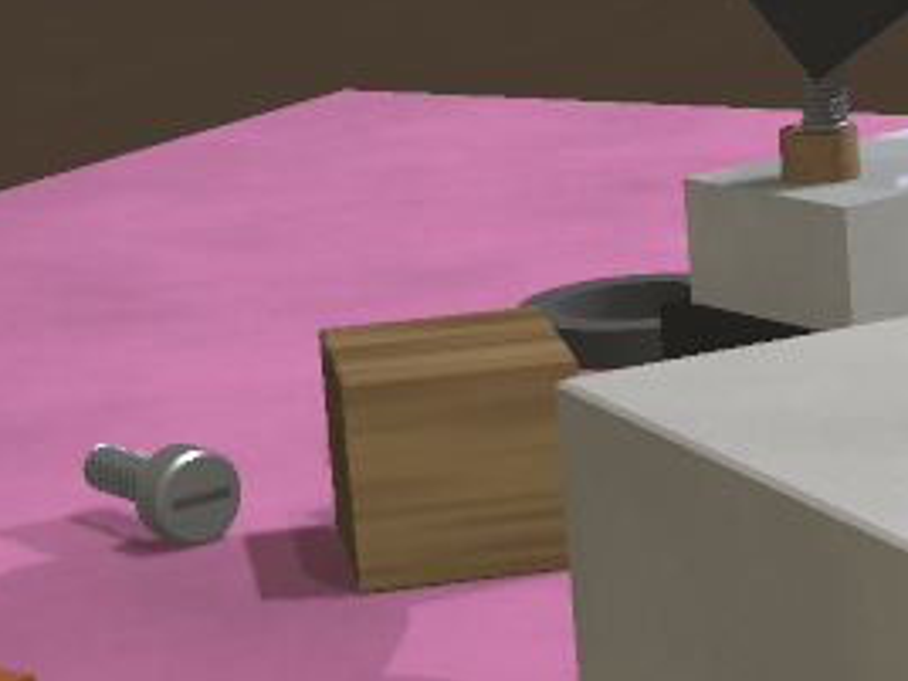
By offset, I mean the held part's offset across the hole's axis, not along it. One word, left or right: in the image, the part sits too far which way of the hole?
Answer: right
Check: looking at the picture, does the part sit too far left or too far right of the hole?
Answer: Too far right
